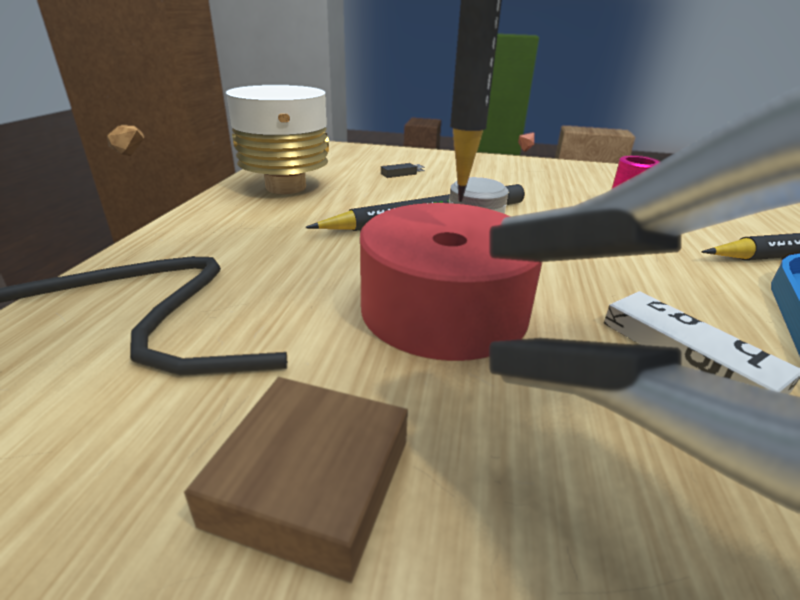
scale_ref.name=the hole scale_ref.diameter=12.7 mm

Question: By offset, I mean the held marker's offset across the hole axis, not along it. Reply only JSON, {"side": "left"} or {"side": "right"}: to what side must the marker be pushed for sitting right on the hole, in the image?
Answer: {"side": "left"}
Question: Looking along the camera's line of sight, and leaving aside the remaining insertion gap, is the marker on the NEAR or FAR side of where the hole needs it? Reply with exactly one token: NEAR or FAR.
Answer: FAR
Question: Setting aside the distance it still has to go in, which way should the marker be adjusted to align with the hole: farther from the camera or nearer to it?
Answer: Nearer
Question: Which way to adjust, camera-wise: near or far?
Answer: Near.
